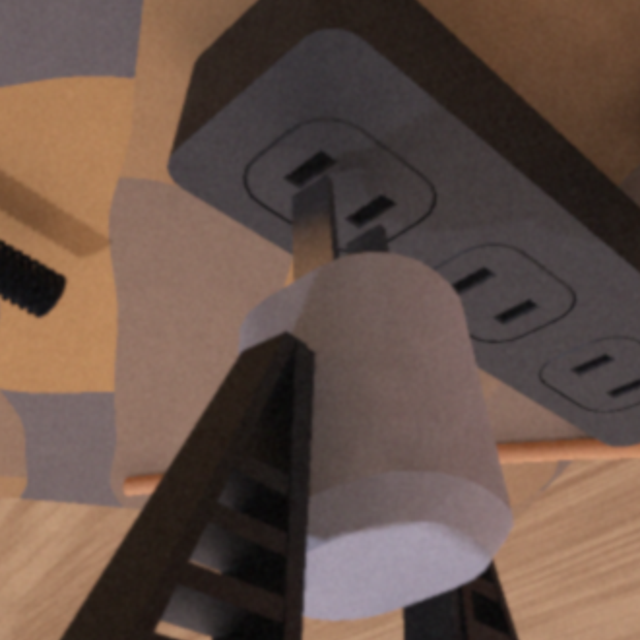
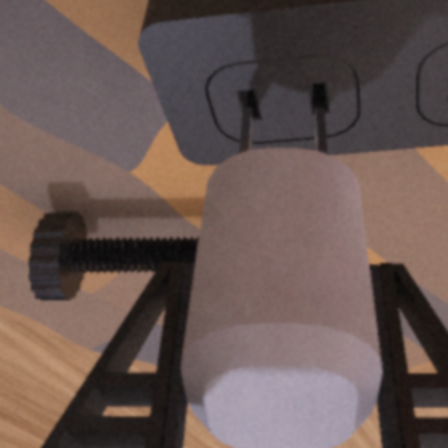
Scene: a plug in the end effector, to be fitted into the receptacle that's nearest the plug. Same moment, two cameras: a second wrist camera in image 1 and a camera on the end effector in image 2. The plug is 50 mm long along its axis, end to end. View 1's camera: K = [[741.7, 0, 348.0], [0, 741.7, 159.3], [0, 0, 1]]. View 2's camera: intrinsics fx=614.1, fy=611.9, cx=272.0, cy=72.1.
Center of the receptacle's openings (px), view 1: (341, 191)
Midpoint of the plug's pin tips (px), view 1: (339, 211)
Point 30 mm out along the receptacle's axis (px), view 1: (337, 370)
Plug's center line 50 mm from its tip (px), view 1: (373, 575)
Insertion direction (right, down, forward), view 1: [0.01, -0.69, 0.72]
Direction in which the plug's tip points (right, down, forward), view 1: [-0.07, -0.63, 0.77]
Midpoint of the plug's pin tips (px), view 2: (283, 119)
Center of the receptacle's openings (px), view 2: (284, 102)
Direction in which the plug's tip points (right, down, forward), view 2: [0.02, -0.61, 0.80]
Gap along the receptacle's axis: 4.0 mm
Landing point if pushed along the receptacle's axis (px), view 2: (283, 103)
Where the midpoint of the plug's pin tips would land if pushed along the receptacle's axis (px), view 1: (340, 191)

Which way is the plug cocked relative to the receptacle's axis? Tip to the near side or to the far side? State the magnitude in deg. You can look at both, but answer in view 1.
Far side, 5°

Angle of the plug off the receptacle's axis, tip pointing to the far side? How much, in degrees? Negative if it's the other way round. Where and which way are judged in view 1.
+5

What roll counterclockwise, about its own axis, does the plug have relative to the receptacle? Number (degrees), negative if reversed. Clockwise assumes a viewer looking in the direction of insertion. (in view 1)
-8

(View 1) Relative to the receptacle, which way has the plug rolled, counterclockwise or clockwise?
Clockwise

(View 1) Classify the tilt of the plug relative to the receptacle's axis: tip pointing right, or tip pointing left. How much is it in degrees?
Left, 5°

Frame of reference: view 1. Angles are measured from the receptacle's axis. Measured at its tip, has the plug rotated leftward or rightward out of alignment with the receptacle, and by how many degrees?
Leftward, 5°
